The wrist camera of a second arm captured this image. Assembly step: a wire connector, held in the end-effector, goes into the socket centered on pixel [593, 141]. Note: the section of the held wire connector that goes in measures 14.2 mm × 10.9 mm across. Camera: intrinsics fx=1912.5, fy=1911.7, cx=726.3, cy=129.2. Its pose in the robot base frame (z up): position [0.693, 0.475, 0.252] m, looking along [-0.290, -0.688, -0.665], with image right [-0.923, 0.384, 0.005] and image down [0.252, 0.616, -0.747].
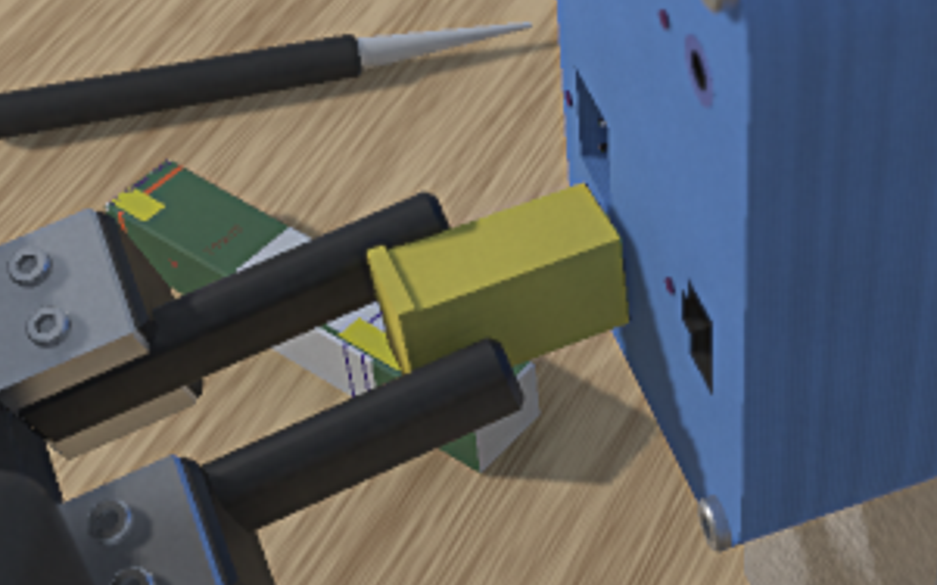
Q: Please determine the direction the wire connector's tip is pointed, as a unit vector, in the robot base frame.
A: [-1.00, -0.06, 0.03]
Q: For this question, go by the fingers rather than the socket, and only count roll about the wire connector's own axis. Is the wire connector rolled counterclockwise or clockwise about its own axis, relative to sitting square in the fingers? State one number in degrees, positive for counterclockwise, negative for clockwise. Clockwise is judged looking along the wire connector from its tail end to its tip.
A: 19
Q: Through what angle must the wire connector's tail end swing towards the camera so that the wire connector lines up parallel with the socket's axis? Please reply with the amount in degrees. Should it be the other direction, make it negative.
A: -1
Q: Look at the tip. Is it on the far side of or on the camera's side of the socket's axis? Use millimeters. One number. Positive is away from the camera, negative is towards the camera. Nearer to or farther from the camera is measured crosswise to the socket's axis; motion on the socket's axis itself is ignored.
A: 2.0
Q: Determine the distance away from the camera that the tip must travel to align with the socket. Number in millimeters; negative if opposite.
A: -2.0
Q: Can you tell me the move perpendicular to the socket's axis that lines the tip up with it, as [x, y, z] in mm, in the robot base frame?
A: [0.0, -8.0, 10.8]
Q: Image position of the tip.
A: (608, 252)
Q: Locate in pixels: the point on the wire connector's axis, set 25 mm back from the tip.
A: (410, 323)
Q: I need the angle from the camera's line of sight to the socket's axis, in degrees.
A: 77 degrees
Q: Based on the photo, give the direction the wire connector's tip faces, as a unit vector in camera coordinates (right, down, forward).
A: [0.90, -0.31, 0.31]
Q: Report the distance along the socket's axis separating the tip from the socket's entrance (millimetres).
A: 1.4 mm
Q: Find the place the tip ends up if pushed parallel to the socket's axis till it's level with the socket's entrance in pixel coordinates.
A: (619, 249)
